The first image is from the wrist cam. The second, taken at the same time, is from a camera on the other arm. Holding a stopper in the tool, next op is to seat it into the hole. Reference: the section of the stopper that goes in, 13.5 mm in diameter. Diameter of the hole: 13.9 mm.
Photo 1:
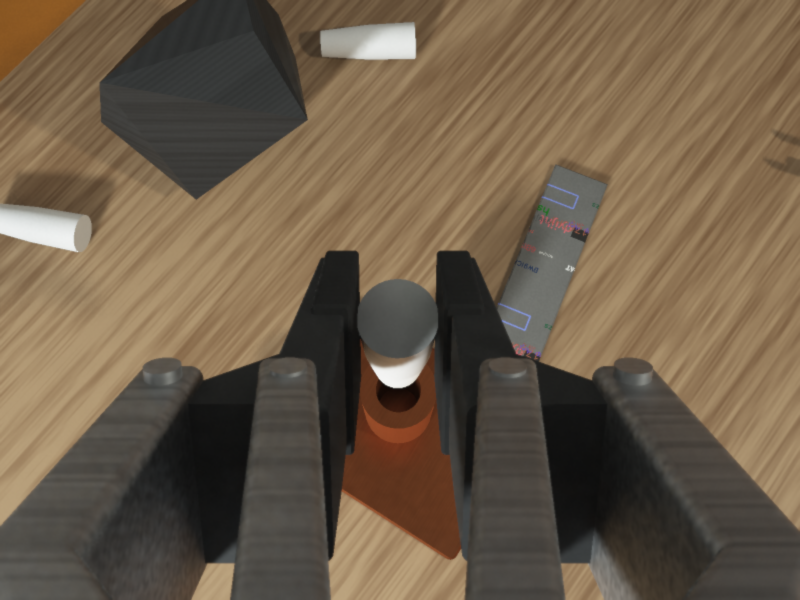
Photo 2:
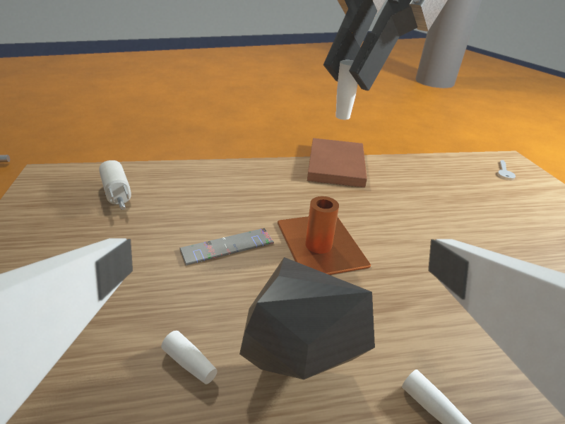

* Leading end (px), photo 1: (397, 364)
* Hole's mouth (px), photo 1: (398, 389)
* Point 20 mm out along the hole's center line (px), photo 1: (398, 378)
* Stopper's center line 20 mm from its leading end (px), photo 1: (397, 342)
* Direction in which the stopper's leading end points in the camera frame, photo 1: [0.00, 0.30, 0.96]
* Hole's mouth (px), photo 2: (324, 204)
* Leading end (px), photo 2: (342, 116)
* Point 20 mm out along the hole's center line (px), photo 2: (327, 183)
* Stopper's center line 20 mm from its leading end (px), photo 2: (346, 89)
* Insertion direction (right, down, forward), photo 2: [-0.06, 0.82, 0.57]
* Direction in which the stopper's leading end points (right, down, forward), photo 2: [-0.05, 0.81, 0.59]
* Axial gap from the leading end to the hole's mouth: 73 mm
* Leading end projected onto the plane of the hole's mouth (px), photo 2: (329, 201)
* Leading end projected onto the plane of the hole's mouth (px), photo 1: (397, 411)

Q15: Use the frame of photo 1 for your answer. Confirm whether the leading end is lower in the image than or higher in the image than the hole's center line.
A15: Lower

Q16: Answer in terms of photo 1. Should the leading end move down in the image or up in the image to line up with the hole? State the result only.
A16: Up

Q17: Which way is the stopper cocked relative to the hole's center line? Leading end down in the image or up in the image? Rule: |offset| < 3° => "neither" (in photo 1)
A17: neither

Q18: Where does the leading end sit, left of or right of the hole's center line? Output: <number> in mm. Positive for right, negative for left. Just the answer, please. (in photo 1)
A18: 0

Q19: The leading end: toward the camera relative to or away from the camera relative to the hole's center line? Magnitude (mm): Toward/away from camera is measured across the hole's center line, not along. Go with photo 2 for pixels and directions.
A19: 6 mm away

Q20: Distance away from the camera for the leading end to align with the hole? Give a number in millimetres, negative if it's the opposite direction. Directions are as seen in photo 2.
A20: -6
